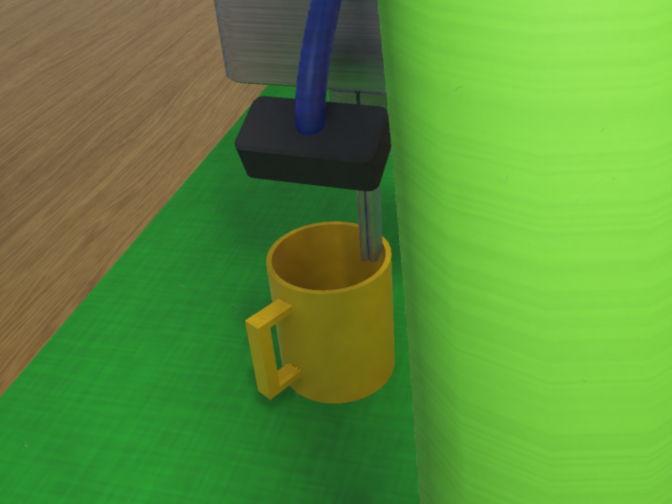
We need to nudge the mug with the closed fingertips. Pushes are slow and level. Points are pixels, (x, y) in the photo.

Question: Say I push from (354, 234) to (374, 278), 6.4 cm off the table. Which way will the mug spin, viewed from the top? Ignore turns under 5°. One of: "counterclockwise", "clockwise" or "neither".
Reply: clockwise
